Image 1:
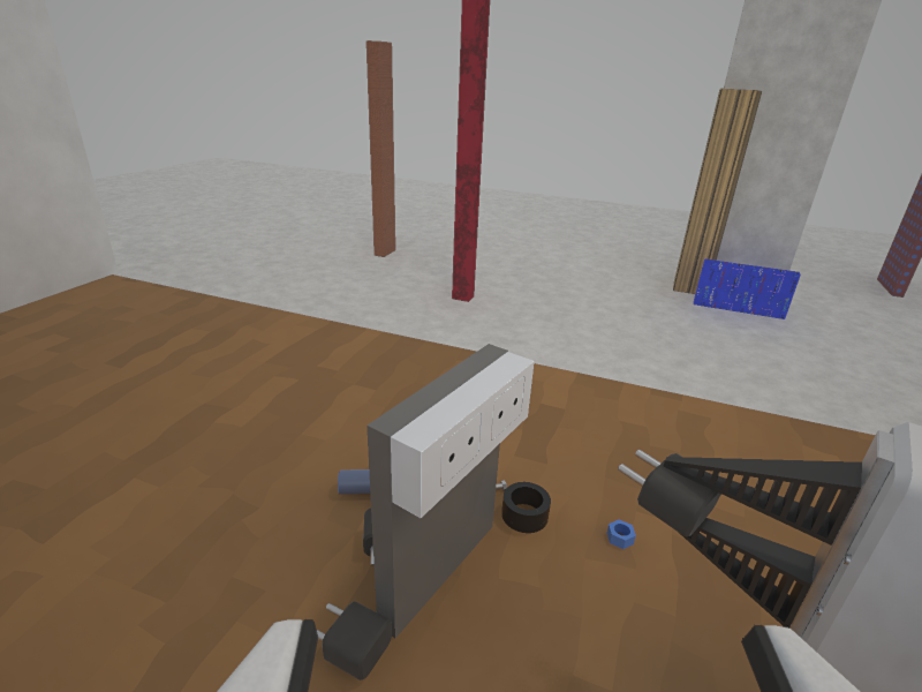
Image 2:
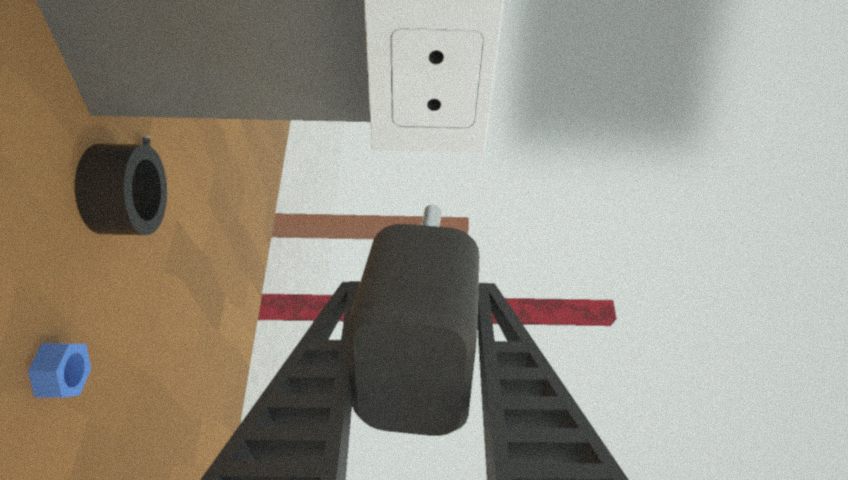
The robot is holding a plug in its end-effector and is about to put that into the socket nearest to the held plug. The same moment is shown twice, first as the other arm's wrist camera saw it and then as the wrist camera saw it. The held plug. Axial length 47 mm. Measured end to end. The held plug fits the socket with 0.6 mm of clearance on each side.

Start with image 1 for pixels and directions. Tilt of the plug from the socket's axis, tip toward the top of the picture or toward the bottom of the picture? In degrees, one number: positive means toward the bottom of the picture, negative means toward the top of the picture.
-11

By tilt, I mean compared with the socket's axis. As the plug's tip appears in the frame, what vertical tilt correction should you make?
Tip tilted down

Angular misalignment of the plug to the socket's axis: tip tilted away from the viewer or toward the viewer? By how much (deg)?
away, 5°

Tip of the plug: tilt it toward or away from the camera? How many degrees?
Toward, 5°

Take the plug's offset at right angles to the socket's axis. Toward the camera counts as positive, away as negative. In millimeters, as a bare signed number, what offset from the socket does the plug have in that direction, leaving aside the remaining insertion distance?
-1.0

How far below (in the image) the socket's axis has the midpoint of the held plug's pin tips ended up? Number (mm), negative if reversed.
1.6

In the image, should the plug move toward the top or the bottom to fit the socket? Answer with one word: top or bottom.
top
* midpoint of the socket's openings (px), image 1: [508, 407]
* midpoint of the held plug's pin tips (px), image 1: [628, 459]
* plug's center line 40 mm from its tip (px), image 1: [694, 502]
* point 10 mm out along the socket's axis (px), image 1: [521, 413]
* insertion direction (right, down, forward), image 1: [-0.82, -0.30, 0.49]
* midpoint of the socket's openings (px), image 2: [435, 81]
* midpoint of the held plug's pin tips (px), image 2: [431, 241]
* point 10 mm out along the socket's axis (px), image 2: [435, 97]
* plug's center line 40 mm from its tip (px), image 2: [413, 354]
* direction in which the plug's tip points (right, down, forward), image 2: [0.10, -0.57, 0.81]
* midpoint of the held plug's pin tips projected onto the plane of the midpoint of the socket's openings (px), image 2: [429, 81]
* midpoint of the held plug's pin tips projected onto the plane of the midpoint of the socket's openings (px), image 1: [507, 410]

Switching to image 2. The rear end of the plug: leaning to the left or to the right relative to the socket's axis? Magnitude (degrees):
left, 5°

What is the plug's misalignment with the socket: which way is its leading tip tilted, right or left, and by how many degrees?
Right, 5 degrees
